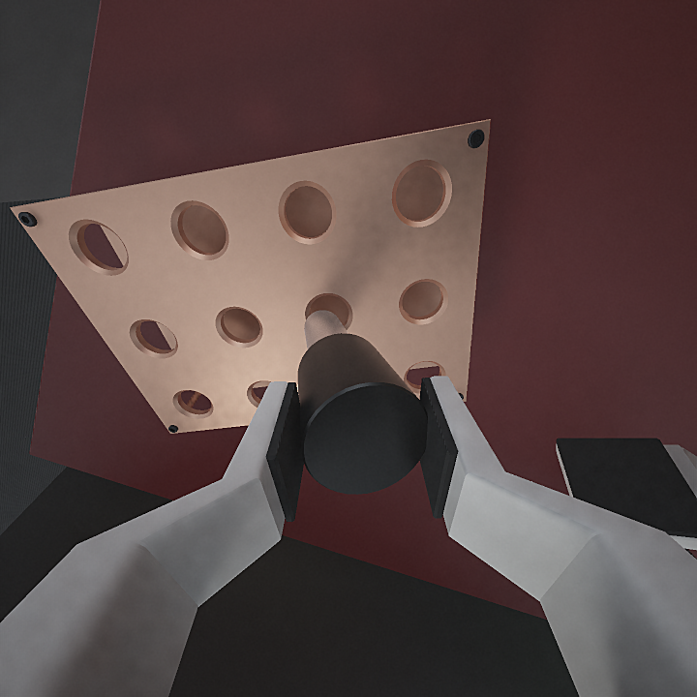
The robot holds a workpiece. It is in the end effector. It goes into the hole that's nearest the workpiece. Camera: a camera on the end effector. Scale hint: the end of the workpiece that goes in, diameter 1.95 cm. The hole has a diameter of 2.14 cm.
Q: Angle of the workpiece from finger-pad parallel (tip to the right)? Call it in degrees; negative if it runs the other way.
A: -12
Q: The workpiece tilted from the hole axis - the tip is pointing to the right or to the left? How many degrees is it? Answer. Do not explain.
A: left, 9°
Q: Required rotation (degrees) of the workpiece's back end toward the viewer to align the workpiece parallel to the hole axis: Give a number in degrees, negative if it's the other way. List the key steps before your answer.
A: Tip at (322, 328)
50 mm back along its center line: (336, 363)
If it were straight, that would be at (311, 390)
The difference has a component of 26.4 px toward the viewer
At about 2.11 px/mm, that's 26.4 / 2.11 = 12.5 mm
Its back end leans asin(12.5 / 50) = 14° that way, so its tip points away from the viewer
Final answer: -14
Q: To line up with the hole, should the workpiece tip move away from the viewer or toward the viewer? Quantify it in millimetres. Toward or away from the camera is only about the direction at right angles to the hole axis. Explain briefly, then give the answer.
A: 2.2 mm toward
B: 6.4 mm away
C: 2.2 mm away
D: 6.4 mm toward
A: Tip at (322, 328), hole at (329, 315)
Gap along the axis ≈ 3.0 mm
Pushed straight in, it lands at (323, 325)
Its miss has a component of 10.6 px away from the viewer
Scale that way ≈ 1.66 px/mm
Offset = 10.6 / 1.66 = 6.4 mm
Final answer: D
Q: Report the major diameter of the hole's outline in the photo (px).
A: 40 px
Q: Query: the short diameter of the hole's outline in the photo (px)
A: 36 px
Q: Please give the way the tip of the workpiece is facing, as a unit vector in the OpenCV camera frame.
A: [-0.20, -0.32, 0.93]
